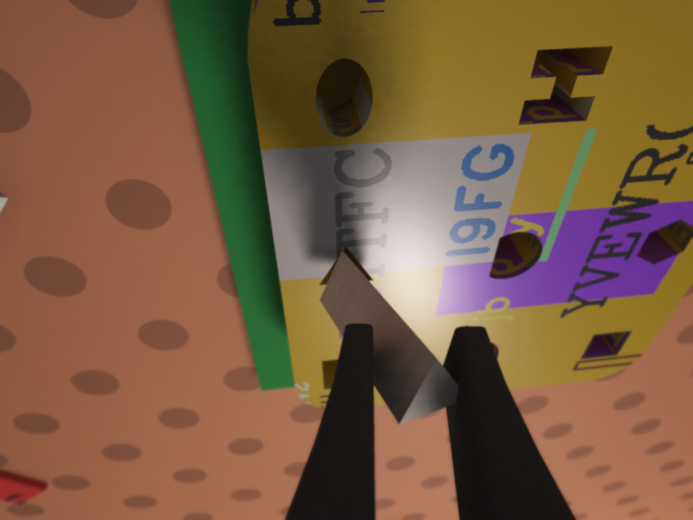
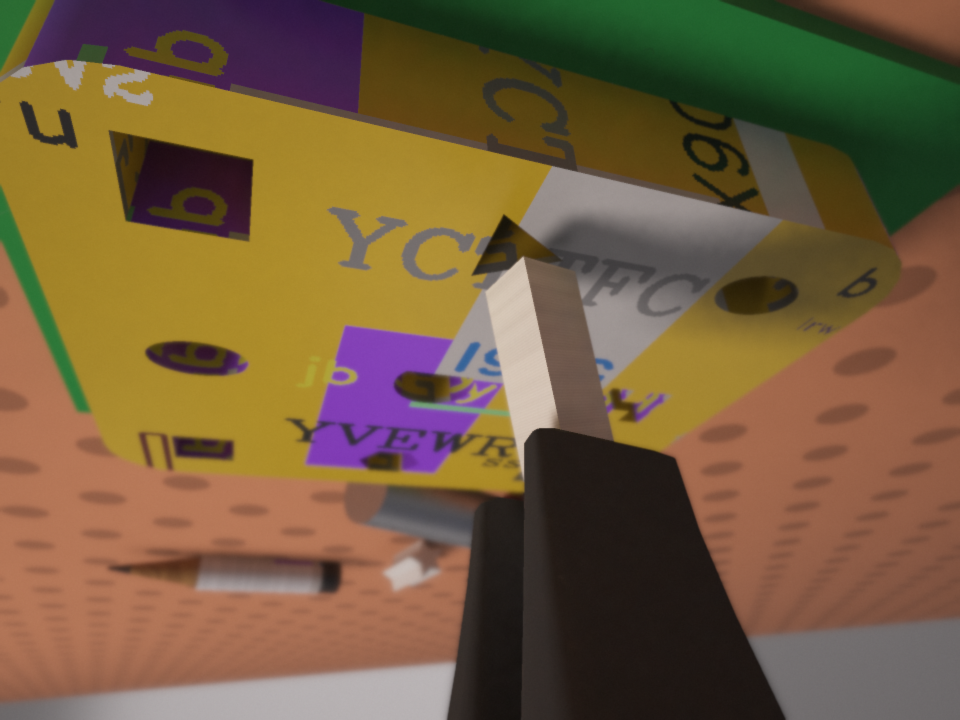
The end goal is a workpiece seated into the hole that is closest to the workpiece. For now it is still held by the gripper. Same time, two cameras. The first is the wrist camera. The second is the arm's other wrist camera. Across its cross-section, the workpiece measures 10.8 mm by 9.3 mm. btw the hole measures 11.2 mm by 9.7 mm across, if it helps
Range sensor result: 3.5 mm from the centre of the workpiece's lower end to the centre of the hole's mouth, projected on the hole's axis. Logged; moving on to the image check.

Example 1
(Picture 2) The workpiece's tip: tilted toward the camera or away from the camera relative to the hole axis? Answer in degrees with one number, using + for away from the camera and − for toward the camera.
-20
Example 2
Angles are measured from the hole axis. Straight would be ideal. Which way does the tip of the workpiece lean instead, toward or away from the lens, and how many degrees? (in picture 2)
Toward the lens, 20°
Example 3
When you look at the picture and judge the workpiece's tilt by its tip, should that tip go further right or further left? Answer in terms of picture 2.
The tip should go further right.
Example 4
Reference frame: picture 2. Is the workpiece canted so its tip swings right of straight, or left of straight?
Left
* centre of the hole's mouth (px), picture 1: (346, 271)
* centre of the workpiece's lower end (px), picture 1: (344, 279)
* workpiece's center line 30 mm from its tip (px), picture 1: (423, 379)
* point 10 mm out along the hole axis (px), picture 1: (352, 308)
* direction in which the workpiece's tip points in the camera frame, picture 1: [-0.37, -0.43, 0.83]
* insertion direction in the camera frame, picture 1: [-0.12, -0.66, 0.74]
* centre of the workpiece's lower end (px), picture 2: (527, 273)
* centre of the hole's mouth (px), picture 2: (512, 251)
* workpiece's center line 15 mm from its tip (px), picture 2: (555, 403)
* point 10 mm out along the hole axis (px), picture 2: (519, 323)
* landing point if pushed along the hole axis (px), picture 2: (525, 249)
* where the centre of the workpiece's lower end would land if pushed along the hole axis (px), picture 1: (342, 266)
